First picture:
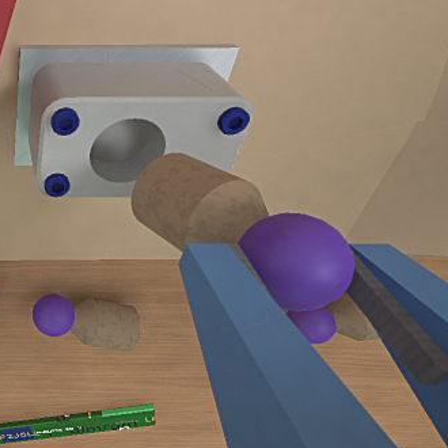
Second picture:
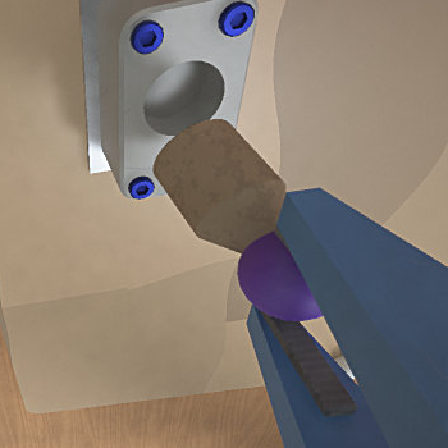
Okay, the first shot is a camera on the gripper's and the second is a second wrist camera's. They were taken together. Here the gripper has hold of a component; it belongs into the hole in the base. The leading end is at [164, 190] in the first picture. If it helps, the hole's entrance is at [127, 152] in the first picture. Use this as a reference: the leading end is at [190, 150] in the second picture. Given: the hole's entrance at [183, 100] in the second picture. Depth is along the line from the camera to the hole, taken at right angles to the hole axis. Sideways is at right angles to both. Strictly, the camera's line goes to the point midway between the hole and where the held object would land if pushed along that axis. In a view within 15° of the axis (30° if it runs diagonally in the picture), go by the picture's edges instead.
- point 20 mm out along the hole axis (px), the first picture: [151, 199]
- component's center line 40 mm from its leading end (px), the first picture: [328, 282]
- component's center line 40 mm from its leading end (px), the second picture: [315, 306]
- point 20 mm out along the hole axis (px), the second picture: [220, 140]
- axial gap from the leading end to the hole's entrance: 12.8 mm
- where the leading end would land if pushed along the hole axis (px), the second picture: [170, 124]
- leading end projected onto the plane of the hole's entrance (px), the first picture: [148, 161]
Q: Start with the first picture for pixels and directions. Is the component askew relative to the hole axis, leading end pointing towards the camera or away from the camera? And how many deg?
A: away, 1°
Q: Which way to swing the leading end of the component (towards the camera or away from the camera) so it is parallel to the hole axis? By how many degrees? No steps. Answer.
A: towards, 1°
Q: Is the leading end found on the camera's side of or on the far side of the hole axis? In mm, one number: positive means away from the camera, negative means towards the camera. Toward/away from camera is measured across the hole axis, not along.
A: 5.5
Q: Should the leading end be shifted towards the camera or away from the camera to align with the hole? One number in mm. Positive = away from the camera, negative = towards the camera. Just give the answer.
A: -5.5
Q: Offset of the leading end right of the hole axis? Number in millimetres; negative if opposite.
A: 3.4
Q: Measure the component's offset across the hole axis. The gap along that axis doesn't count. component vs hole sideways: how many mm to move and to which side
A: 3.4 mm, left
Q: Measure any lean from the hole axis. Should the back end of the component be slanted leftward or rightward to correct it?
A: It should be slanted leftward.
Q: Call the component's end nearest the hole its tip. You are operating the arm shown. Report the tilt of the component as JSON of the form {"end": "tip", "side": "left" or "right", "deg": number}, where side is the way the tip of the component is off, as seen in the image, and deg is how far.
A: {"end": "tip", "side": "left", "deg": 22}
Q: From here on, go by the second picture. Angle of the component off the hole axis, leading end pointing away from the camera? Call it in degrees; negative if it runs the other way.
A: -22
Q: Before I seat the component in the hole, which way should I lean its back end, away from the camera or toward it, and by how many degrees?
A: Toward the camera, by 22 degrees.
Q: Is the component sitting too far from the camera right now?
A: Yes
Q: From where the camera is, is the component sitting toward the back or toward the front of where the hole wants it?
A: back
